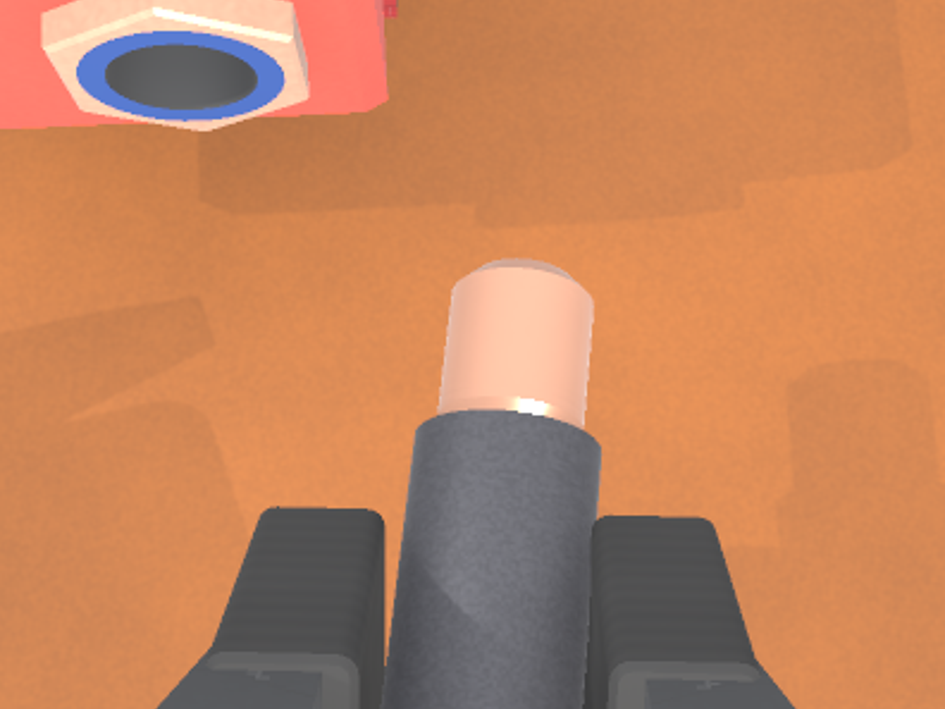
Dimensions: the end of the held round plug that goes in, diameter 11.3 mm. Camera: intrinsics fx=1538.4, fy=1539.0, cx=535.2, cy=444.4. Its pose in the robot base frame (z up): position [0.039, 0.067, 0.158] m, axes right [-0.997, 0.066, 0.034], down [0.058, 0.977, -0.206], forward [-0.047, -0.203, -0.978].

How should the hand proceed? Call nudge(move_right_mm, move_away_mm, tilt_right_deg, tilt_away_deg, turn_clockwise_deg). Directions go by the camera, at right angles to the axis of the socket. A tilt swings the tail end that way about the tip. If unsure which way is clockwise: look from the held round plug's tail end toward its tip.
nudge(-26.3, -0.4, 10, 9, 0)

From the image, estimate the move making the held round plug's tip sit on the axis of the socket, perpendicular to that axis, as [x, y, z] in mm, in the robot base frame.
[26.3, 0.0, 2.1]

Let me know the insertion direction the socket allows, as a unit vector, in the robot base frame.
[0.00, -1.00, 0.00]

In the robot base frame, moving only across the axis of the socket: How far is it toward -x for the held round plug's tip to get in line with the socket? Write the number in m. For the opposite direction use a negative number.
-0.026

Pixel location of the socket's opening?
[182, 78]

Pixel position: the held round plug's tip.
[524, 282]

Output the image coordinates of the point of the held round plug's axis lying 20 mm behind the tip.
[500, 520]

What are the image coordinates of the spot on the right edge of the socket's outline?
[257, 77]

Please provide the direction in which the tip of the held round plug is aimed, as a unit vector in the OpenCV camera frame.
[0.09, -0.93, 0.36]

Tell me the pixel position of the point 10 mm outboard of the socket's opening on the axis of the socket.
[184, 197]

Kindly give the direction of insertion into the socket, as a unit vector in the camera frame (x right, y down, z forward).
[-0.07, -0.98, 0.20]

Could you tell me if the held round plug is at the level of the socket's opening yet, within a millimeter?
no

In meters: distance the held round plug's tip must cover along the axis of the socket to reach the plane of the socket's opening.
0.018 m

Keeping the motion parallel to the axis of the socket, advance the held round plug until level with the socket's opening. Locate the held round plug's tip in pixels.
[510, 75]

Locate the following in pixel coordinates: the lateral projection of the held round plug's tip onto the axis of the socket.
[186, 291]
